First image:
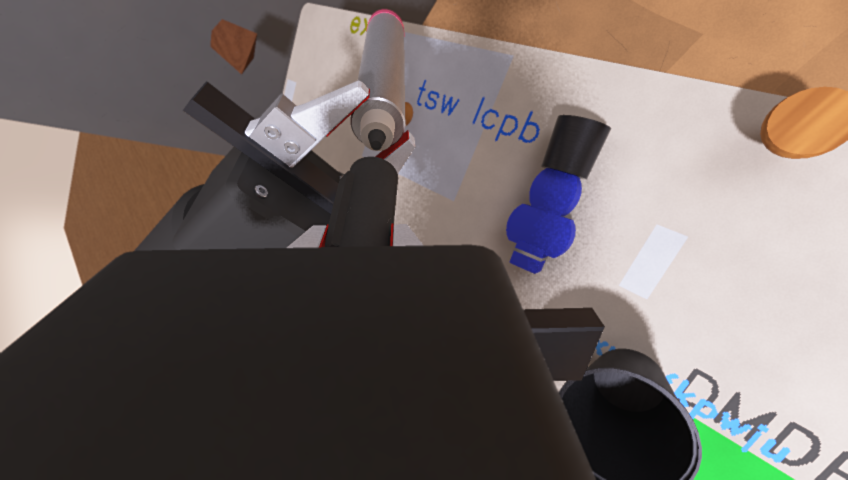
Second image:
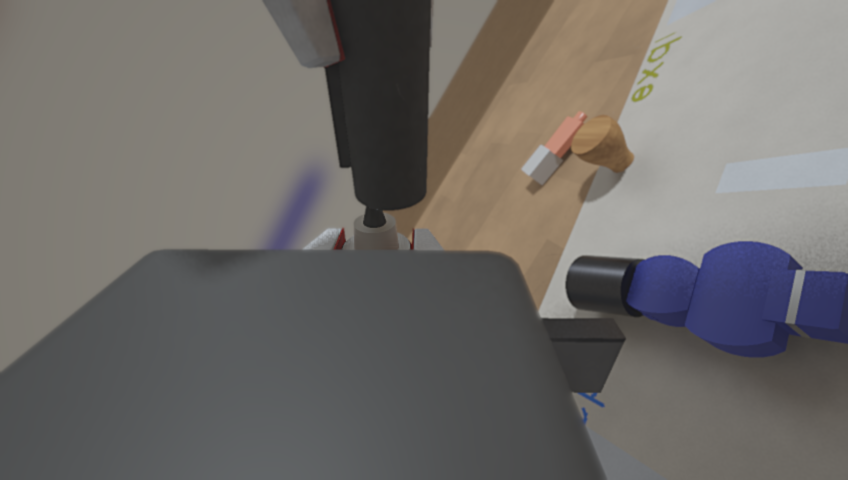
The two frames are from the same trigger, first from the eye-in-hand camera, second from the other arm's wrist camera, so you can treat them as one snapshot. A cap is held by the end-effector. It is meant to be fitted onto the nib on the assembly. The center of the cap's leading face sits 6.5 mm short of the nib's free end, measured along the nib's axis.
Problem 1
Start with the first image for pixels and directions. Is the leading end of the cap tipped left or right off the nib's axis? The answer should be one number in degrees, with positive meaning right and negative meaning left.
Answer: 3
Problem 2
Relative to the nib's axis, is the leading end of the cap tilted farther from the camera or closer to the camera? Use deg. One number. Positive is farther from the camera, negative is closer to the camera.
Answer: -4
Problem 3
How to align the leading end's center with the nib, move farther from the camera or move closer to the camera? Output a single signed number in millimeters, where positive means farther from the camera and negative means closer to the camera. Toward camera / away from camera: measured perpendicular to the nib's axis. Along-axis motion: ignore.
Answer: -8.2
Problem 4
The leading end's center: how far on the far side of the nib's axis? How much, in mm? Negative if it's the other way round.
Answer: 8.2
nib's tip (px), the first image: [376, 145]
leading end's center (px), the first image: [374, 176]
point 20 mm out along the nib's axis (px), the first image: [373, 181]
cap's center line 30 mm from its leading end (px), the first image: [363, 241]
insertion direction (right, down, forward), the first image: [-0.03, -0.76, 0.65]
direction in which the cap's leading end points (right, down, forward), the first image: [0.03, -0.80, 0.60]
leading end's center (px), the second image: [390, 191]
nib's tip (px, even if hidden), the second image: [373, 204]
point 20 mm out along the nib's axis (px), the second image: [366, 127]
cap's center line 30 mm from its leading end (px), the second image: [383, 48]
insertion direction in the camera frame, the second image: [0.00, 0.82, 0.57]
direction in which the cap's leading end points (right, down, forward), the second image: [-0.01, 0.77, 0.64]
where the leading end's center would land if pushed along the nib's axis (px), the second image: [392, 215]
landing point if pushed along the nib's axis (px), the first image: [374, 165]
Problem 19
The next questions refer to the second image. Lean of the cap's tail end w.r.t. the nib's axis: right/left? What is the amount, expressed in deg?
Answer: 0°
